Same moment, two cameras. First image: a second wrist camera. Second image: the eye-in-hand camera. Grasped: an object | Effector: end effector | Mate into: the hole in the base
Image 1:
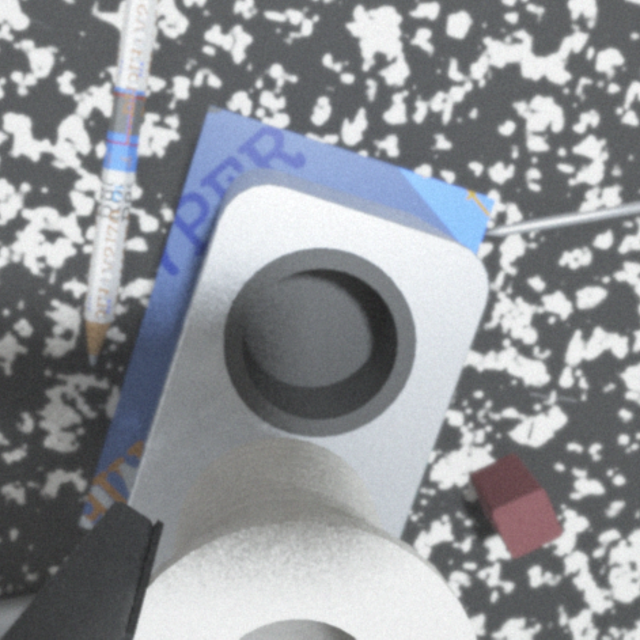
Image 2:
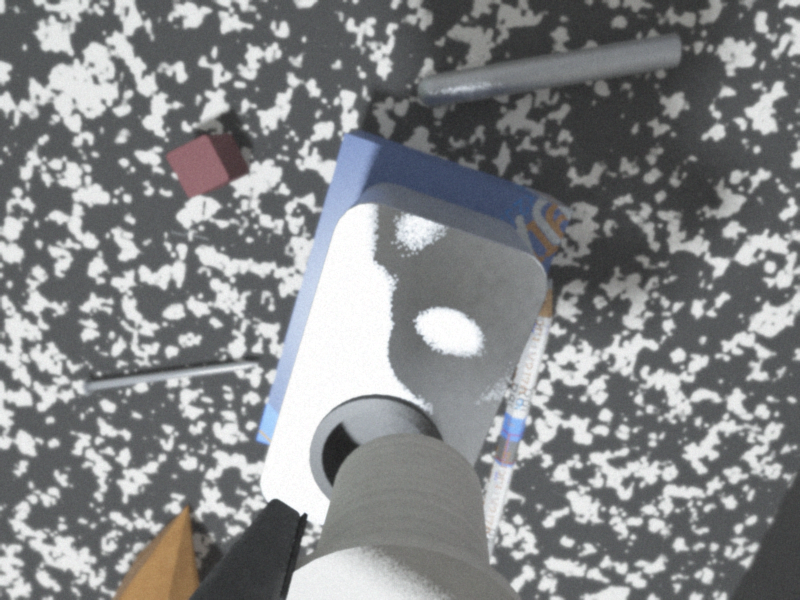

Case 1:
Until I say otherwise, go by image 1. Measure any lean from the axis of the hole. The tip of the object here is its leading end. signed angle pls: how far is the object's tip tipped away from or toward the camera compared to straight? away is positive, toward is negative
+1.5°
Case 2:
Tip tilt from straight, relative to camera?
1.5° away from the camera.
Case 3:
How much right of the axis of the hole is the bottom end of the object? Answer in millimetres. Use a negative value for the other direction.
-11.9
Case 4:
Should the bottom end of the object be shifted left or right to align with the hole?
Right
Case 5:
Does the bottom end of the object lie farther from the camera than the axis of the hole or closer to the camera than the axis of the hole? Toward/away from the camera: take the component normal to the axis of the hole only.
Farther
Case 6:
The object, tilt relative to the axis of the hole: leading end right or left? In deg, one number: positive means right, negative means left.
-0.6
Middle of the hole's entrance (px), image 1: (320, 345)
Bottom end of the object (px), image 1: (277, 534)
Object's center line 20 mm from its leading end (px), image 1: (286, 622)
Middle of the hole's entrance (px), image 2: (376, 461)
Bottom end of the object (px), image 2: (407, 498)
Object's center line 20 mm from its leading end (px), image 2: (400, 582)
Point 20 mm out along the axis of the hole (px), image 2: (368, 512)
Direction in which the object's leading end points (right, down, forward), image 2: [0.06, -0.32, 0.95]
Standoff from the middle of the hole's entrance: 36.3 mm
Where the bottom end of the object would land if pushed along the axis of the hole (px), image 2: (414, 406)
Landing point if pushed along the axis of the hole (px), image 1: (269, 429)
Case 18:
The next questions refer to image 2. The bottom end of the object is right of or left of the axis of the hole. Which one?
Right
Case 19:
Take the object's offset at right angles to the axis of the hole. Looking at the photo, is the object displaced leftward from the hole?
No
